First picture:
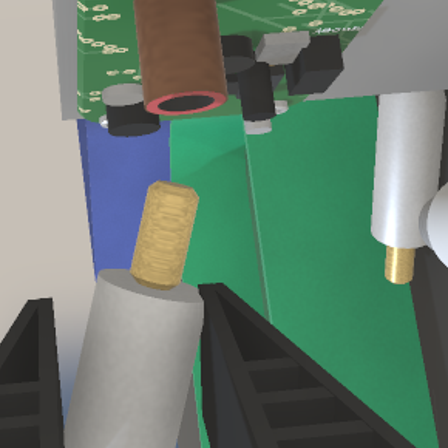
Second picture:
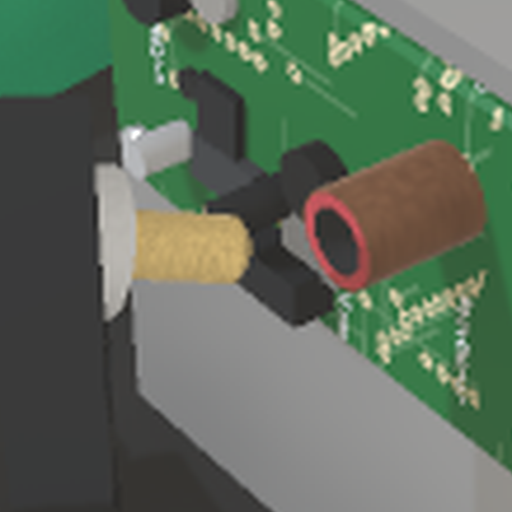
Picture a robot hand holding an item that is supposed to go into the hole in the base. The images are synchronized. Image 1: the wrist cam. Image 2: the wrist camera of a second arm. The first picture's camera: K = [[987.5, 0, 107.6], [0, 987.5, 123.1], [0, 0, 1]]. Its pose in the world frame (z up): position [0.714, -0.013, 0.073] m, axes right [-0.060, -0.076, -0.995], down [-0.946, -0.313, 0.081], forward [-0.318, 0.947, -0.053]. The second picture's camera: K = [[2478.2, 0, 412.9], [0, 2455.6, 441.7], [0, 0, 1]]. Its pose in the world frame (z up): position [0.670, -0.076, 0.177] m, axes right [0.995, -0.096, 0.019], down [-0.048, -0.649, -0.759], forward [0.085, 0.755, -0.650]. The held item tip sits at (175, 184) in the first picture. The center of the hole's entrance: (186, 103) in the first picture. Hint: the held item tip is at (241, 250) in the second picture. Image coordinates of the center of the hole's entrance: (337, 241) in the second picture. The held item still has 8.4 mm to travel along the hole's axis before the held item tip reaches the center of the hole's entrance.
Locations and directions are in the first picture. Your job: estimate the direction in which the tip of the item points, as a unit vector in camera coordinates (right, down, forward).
[0.21, -0.98, -0.06]

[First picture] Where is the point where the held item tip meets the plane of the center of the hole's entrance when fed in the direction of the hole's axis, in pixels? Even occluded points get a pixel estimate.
(166, 108)

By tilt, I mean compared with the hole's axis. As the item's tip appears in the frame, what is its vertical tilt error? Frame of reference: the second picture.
Tip tilted down

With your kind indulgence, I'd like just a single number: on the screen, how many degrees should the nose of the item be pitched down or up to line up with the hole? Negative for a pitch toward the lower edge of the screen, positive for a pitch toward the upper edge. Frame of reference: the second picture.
+25°

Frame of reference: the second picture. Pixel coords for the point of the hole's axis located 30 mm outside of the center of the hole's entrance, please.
(20, 382)

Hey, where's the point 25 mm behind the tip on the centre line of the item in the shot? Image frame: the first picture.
(125, 410)

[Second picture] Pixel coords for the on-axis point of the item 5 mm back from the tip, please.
(182, 247)

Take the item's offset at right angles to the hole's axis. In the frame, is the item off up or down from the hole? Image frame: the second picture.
up

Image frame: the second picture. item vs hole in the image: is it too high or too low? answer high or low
high

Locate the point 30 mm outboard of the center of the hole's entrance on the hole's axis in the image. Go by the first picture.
(220, 393)

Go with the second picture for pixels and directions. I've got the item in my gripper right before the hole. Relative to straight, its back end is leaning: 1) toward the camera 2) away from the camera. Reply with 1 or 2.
2

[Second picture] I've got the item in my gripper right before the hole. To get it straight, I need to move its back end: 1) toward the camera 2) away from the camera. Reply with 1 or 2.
1

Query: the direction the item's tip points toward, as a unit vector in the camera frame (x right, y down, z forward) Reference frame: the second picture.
[0.90, 0.02, 0.44]

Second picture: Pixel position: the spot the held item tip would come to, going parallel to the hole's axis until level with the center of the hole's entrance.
(325, 213)

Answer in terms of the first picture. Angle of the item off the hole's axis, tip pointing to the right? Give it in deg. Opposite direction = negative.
19
